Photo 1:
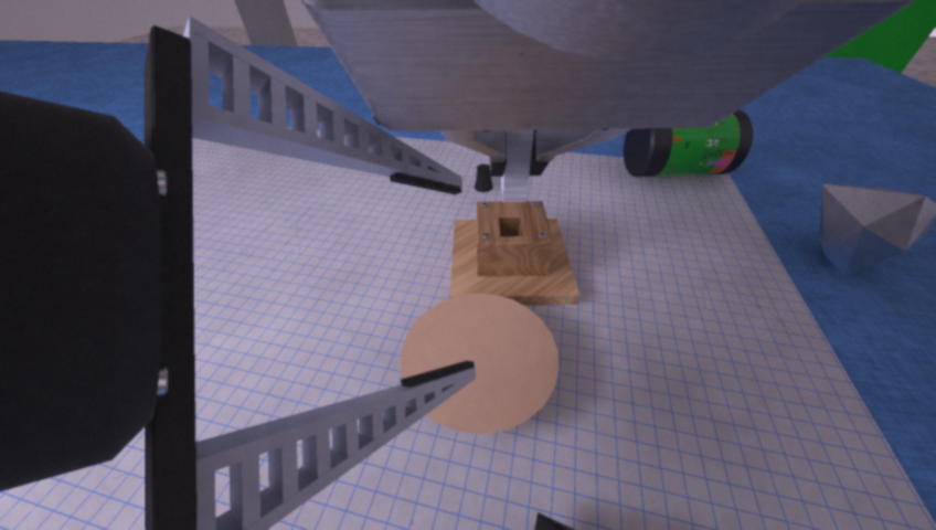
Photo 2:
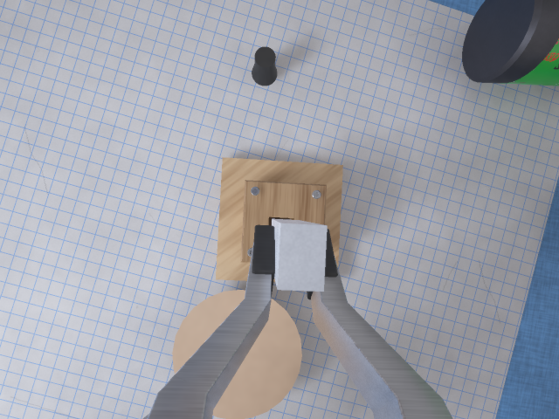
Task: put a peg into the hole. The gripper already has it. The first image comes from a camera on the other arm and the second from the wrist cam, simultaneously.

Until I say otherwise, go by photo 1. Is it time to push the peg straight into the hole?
Yes. It's lined up and straight, so slide it straight in.
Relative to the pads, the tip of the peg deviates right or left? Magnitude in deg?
0 degrees
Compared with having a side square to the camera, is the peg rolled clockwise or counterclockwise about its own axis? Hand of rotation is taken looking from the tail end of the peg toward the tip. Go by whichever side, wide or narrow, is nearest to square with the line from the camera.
counterclockwise
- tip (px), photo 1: (513, 193)
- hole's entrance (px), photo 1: (510, 226)
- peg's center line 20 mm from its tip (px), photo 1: (515, 158)
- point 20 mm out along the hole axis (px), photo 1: (512, 197)
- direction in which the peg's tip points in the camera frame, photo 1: [0.01, 0.72, 0.69]
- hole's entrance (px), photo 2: (280, 235)
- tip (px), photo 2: (284, 239)
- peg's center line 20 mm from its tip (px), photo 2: (290, 244)
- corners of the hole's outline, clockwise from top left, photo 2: (268, 216), (294, 218), (292, 253), (266, 252)
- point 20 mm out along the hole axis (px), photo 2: (284, 239)
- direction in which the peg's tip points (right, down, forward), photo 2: [-0.05, 0.02, 1.00]
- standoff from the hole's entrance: 22 mm
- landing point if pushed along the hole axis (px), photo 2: (280, 234)
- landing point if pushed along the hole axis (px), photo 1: (510, 226)
